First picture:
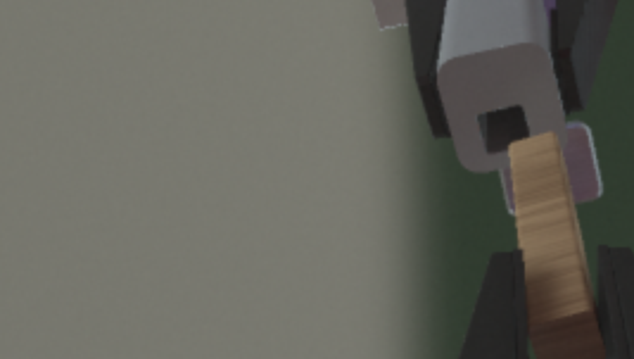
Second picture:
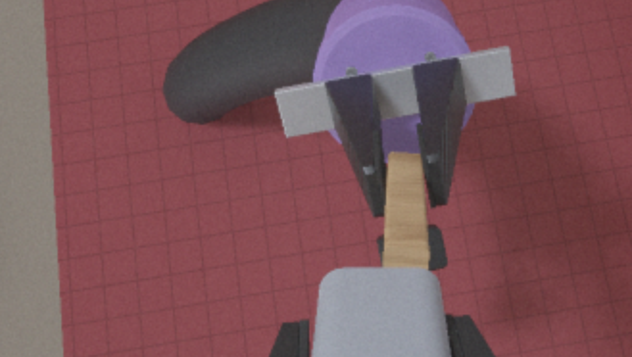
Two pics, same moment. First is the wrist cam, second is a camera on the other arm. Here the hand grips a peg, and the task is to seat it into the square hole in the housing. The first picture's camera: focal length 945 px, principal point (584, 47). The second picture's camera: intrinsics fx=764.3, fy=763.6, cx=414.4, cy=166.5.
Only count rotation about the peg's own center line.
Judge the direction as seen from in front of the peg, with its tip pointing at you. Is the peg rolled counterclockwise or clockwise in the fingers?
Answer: Clockwise

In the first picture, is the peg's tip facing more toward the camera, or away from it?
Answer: Away

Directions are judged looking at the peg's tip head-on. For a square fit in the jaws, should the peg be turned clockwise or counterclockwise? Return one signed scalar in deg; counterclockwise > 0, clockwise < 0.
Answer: +15
